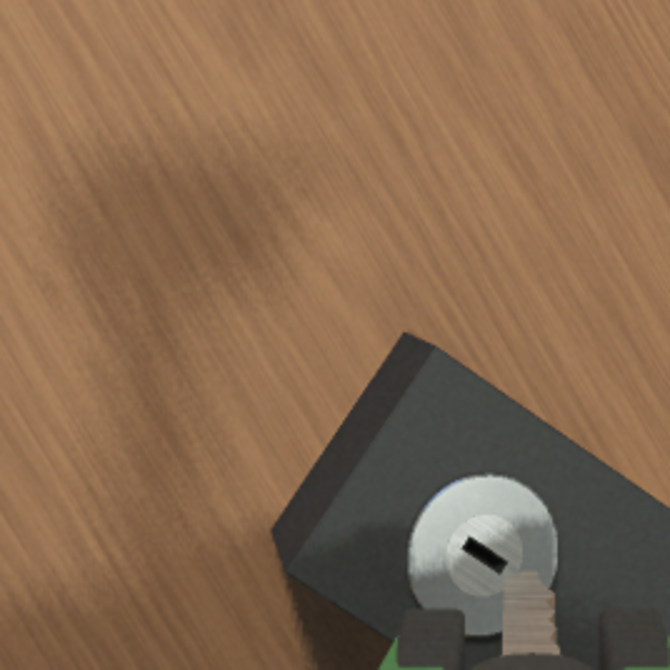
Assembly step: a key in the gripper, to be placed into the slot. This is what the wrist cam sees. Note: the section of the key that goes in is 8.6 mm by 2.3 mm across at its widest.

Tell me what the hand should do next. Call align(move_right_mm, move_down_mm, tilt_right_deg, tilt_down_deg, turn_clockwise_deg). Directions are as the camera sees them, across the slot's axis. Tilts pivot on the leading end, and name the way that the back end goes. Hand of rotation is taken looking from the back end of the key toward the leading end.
align(-1.6, 2.1, 15, -7, 35)
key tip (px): (529, 578)
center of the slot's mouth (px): (484, 555)
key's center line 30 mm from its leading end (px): (531, 658)
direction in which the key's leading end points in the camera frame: [0.00, 0.00, 1.00]
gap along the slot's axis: 25.9 mm
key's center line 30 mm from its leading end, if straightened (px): (584, 631)
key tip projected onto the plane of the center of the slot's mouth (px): (493, 542)
